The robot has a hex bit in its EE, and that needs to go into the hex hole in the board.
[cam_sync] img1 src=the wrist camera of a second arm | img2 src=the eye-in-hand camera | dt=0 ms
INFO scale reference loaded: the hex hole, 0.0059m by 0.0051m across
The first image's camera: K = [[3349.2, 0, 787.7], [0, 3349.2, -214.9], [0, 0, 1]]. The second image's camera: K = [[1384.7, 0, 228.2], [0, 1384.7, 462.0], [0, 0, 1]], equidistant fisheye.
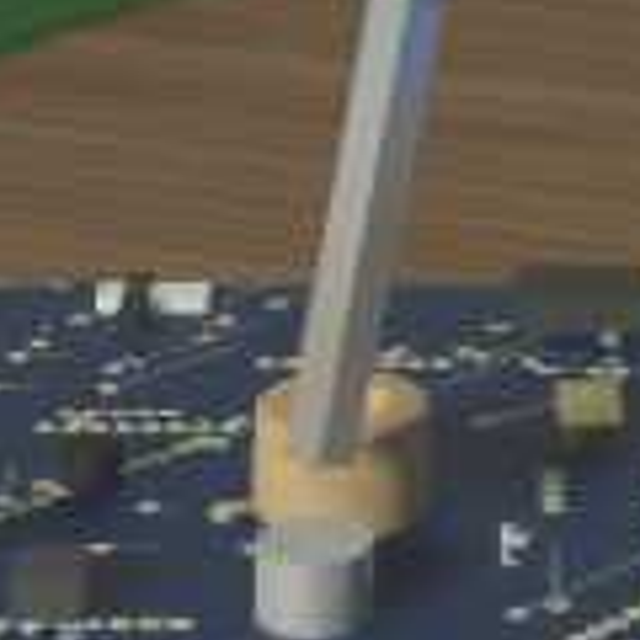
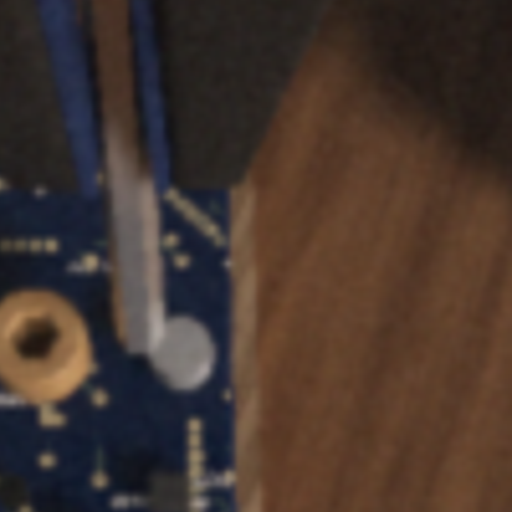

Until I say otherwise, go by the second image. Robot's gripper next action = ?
Swing the hex bit's upper end 4° to the left and 9° toward the viewer, pivoting on its leading end. Move the hex bit 12 mm to the left and 5 mm away from the viewer. Then slide it straight in.
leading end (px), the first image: [319, 453]
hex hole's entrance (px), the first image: [343, 400]
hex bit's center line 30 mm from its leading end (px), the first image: [405, 12]
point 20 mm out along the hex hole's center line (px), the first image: [347, 118]
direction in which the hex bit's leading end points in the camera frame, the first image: [-0.21, 0.96, 0.20]
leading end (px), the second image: [141, 336]
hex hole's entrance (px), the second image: [32, 335]
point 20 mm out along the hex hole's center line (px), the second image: [6, 272]
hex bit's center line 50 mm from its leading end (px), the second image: [116, 48]
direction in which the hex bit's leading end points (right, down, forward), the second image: [-0.01, 0.40, 0.92]
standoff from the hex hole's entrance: 2 mm
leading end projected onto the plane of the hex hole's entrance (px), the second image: [142, 340]
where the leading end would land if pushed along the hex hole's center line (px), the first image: [319, 477]

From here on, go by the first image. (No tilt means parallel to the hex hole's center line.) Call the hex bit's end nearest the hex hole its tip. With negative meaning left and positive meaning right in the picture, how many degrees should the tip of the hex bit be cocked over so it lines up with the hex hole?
10°

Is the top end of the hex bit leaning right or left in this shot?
Right.

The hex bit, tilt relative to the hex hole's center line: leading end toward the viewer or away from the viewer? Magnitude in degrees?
away, 1°

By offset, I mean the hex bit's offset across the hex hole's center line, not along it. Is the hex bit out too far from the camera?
No

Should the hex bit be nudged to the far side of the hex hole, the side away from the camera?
Yes
